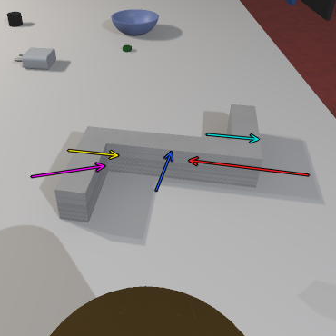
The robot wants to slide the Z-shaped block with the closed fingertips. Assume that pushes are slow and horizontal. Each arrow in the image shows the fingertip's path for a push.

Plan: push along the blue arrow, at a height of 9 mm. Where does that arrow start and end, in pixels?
From [156, 190] to [171, 152]

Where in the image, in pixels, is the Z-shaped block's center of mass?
[168, 156]

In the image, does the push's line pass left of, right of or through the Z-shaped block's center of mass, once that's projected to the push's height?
Through it

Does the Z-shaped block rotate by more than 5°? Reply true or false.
false
